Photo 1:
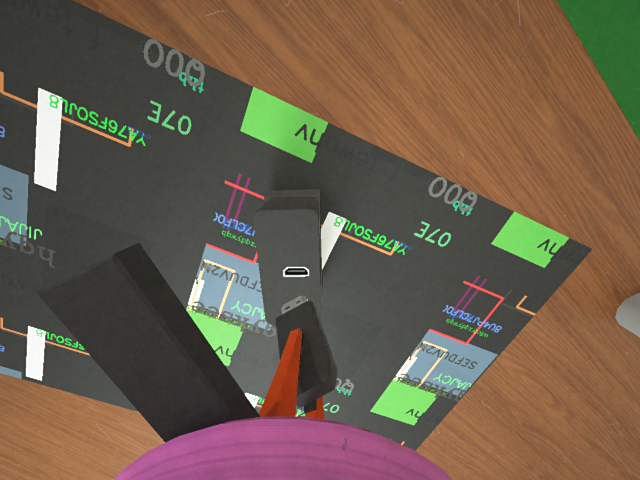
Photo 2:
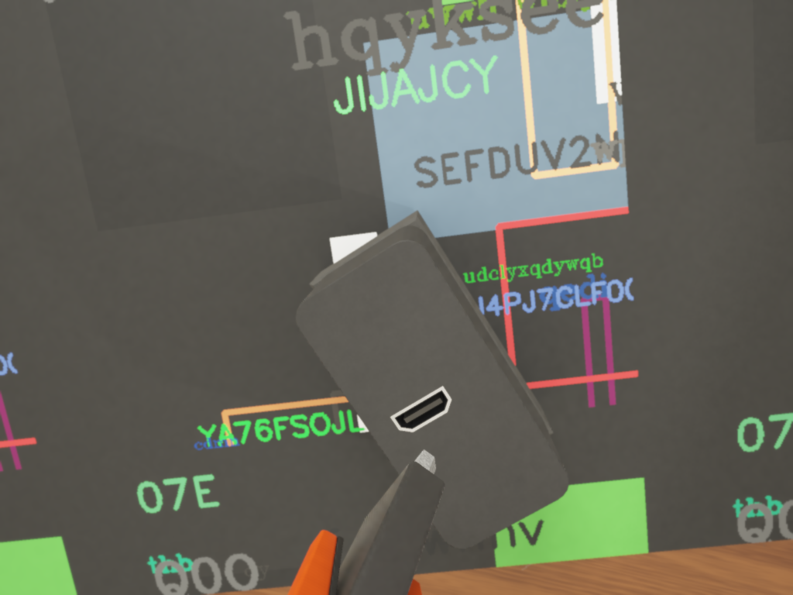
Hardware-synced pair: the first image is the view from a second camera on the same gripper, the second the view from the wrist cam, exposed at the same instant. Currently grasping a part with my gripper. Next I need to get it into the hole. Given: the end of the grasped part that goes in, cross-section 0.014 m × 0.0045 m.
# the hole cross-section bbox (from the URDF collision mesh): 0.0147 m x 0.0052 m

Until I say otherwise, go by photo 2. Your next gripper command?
Tilt the part's back end 12.5° right and 5.0° closer to the camera, pivoting on its leading end. Twist it 23.8° clockwise, as seen from its back end. Shift the part 1.6 mm right and 1.0 mm closer to the camera. Then guide it straight in.
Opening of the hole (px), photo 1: [296, 271]
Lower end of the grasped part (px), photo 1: [293, 302]
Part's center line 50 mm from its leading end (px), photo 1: [313, 391]
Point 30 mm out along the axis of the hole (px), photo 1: [290, 298]
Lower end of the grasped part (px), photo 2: [414, 477]
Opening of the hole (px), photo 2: [423, 411]
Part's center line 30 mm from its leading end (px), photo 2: [372, 574]
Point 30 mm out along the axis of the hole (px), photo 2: [422, 464]
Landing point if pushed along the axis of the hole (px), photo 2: [417, 415]
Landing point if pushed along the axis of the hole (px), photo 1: [299, 271]
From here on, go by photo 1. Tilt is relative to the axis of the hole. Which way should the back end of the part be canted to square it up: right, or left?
It should be canted left.
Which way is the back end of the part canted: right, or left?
It's canted right.
